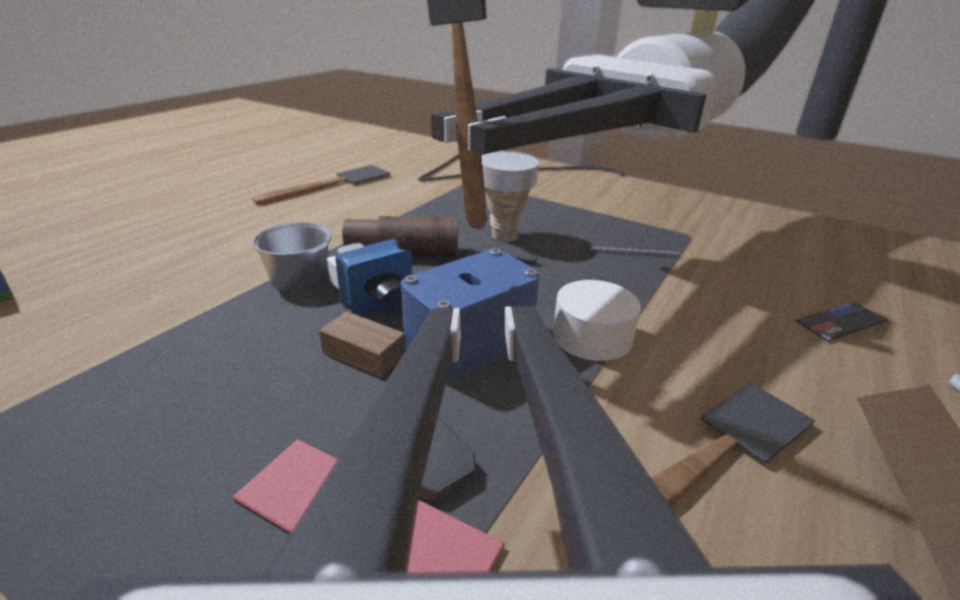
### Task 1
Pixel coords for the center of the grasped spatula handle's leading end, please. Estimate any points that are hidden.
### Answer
(477, 227)
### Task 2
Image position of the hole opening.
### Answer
(470, 279)
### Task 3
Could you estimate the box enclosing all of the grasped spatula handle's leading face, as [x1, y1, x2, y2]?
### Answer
[470, 225, 483, 229]
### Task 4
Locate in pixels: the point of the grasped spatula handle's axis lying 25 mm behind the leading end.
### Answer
(472, 173)
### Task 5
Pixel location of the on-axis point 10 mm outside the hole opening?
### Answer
(470, 260)
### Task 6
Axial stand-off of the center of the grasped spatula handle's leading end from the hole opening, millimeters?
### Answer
25.8 mm
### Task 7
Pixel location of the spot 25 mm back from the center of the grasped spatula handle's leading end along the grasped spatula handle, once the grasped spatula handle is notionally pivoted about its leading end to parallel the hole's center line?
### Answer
(478, 174)
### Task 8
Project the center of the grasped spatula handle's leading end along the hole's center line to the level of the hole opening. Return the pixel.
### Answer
(475, 276)
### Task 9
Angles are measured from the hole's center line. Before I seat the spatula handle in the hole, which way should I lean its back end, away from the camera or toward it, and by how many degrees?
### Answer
Toward the camera, by 4.9 degrees.
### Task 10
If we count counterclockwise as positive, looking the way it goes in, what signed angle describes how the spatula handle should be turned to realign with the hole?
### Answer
-7.5°
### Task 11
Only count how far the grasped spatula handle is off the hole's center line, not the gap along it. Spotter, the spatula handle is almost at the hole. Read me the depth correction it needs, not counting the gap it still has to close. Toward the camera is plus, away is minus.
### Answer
+2.6 mm
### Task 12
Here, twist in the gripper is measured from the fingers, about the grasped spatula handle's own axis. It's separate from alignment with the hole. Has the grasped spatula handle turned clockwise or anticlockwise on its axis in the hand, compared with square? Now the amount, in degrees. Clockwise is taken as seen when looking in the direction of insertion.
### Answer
anticlockwise, 0.1°
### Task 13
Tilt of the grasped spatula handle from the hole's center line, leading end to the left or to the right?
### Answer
right
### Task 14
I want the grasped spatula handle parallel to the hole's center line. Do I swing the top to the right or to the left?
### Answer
right
